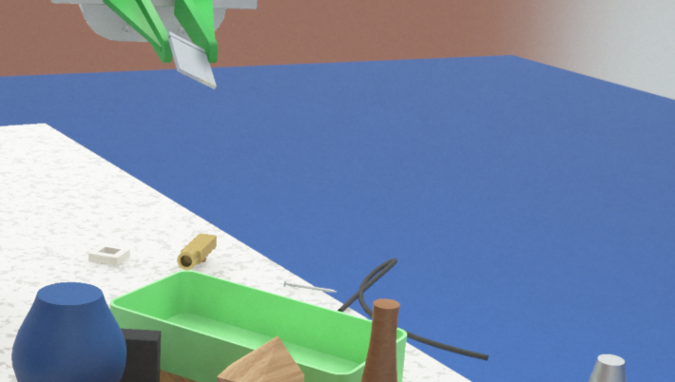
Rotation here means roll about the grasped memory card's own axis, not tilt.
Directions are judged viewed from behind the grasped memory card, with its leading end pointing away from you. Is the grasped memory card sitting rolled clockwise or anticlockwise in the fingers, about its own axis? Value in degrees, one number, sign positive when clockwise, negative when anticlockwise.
-29
